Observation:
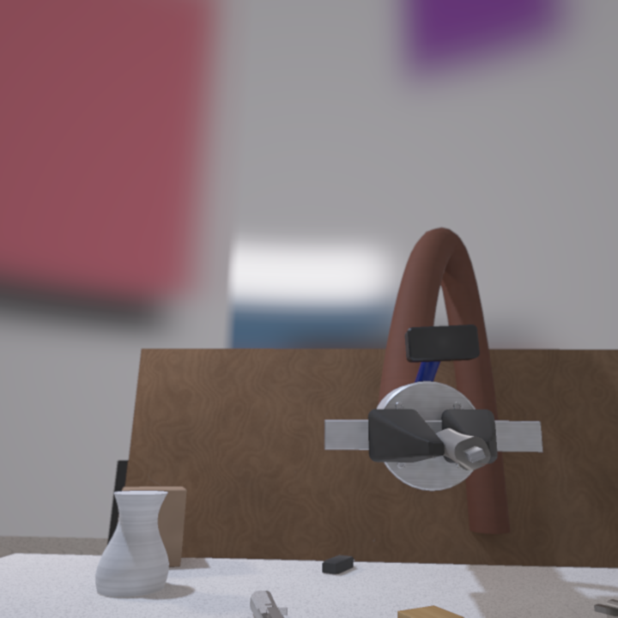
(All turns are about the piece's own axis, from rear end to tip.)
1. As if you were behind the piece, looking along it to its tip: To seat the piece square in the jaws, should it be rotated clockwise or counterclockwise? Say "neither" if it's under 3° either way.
counterclockwise
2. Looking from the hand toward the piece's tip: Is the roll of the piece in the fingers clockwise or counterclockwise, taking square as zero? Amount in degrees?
clockwise, 22°
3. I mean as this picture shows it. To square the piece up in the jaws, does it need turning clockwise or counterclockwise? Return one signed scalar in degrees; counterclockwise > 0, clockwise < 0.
-22
